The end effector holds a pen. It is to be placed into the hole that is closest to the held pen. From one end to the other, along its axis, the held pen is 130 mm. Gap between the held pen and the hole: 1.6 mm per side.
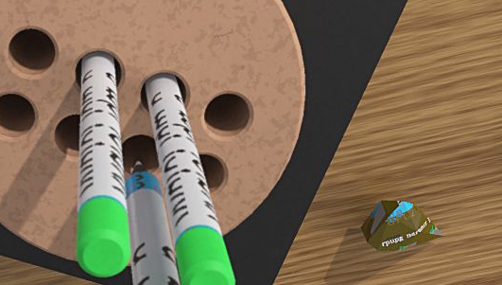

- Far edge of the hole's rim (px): (143, 177)
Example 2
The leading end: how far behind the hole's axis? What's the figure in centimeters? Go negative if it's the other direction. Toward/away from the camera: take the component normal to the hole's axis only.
-0.51
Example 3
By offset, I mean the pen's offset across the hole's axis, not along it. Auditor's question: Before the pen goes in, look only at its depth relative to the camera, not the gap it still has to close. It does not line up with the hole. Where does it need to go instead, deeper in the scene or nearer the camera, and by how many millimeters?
Deeper in the scene, 5.1 mm
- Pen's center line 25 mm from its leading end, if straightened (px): (144, 209)
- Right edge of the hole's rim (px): (162, 153)
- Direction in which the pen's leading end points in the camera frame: [-0.03, -0.43, 0.90]
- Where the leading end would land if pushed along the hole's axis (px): (134, 137)
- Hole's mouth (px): (140, 157)
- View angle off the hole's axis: 21.7°
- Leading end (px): (138, 162)
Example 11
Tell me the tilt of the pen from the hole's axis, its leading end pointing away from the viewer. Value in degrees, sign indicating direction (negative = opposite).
0.1
